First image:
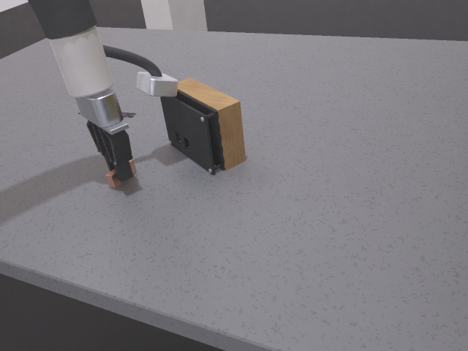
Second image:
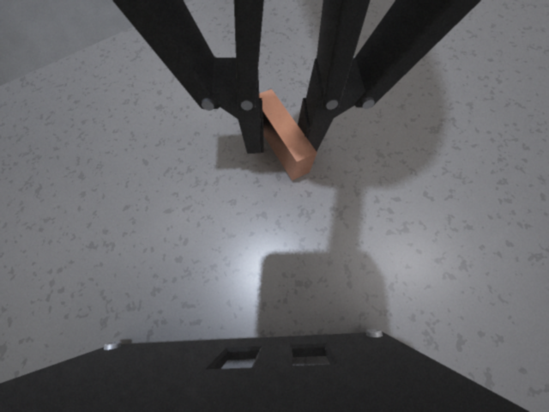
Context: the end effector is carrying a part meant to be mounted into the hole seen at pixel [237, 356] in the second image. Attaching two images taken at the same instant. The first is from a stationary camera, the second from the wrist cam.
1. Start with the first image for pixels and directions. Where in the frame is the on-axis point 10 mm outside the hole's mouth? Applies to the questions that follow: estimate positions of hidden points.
[180, 146]
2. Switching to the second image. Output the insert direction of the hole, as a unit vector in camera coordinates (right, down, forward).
[0.06, 0.94, -0.35]
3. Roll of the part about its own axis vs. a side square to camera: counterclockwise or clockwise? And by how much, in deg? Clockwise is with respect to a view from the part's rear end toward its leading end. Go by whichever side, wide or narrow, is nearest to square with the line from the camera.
25° counterclockwise
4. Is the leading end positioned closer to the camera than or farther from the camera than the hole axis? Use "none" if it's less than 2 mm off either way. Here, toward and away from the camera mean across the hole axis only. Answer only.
farther
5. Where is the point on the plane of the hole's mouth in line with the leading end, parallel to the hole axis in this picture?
[324, 340]
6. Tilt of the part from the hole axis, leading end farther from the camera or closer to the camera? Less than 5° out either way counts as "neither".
neither
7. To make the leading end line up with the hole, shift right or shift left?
left
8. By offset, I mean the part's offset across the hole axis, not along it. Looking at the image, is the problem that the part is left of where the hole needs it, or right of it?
It's right of it.
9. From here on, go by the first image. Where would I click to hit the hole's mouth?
[186, 144]
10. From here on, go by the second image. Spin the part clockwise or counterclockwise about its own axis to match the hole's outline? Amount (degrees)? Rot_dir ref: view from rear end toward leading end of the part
7° clockwise
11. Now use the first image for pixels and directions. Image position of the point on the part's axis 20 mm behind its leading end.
[123, 171]
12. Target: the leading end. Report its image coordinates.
[131, 164]
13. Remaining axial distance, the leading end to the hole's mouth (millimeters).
78.9 mm
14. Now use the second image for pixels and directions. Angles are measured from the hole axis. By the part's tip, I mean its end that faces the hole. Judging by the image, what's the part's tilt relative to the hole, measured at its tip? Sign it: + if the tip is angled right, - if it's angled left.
25°
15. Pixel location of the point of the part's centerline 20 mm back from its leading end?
[285, 139]
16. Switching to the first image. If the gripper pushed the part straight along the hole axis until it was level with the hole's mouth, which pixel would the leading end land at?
[177, 144]
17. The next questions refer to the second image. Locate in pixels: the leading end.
[303, 167]
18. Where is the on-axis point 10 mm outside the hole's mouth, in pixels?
[237, 322]
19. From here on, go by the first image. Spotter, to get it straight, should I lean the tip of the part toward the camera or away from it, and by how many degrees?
Toward the camera, 22°
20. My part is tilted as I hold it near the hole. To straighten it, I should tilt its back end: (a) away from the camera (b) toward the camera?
a
